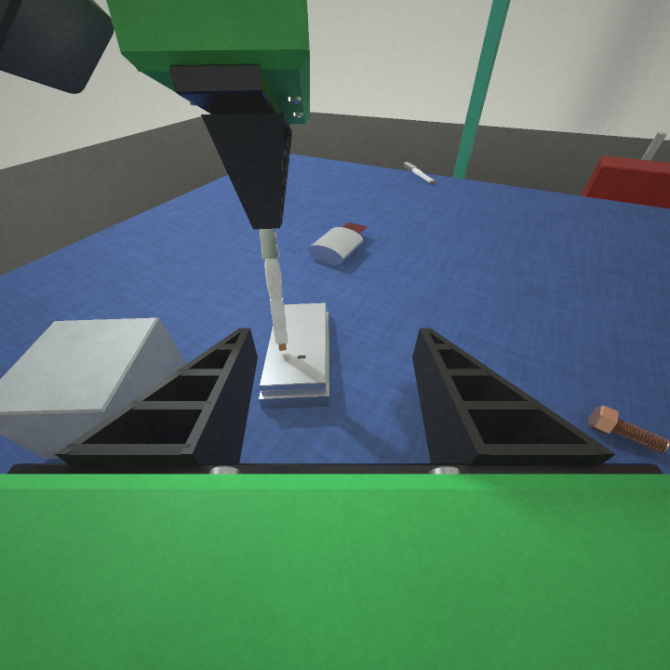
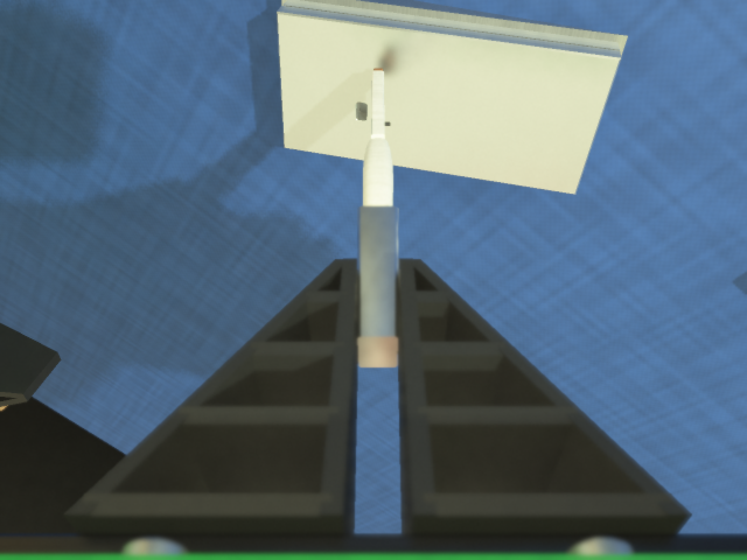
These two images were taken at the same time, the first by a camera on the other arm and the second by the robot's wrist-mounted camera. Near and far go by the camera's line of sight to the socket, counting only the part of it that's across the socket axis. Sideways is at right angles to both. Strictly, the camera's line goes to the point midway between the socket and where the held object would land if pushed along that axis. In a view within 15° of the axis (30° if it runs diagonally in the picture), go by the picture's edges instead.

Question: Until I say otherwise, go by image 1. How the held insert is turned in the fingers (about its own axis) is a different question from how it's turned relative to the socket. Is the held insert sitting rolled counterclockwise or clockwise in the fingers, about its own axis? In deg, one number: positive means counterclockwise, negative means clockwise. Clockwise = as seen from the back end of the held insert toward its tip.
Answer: 0
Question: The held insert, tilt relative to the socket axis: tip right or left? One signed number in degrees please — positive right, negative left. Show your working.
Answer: Tip at (282, 349)
50 mm back along its center line: (272, 269)
If it were straight, that would be at (268, 277)
The difference has a component of 5.1 px right
At about 1.95 px/mm, that's 5.1 / 1.95 = 2.6 mm
Its back end leans asin(2.6 / 50) = 3° that way, so its tip points left
Final answer: -3
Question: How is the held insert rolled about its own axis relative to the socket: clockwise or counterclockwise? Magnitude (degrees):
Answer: Counterclockwise, 3 degrees
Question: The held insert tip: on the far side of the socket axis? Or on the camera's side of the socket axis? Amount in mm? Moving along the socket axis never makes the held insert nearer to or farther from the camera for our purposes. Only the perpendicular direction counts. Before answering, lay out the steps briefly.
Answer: Image 1: tip at (282, 349), socket at (301, 356)
Image 2: tip at (377, 76), socket at (361, 112)
Let g be the gap along the axis, d the offset away from image 1's camera, and s the offset to the right in image 1
s ≈ -10.3 mm
In image 1 it looks 6.1 mm out along the axis: 0.73 g + 0.69 d + 0.03 s = 6.1
In image 2 it looks -9.2 mm out along the axis: 0.5 g - 0.46 d + 0.73 s = -9.2
Solving: g = 2.6 mm, d = 6.5 mm
Final answer: Far side, 6.5 mm
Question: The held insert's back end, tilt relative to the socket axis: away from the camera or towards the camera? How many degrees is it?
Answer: Away, 11 degrees
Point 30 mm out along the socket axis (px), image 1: (295, 317)
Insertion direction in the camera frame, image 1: [0.04, 0.77, 0.64]
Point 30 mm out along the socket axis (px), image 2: (331, 175)
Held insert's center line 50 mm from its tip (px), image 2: (377, 202)
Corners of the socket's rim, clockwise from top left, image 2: (356, 102), (367, 103), (366, 121), (355, 119)
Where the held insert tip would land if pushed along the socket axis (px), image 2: (380, 71)
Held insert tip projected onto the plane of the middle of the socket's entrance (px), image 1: (283, 352)
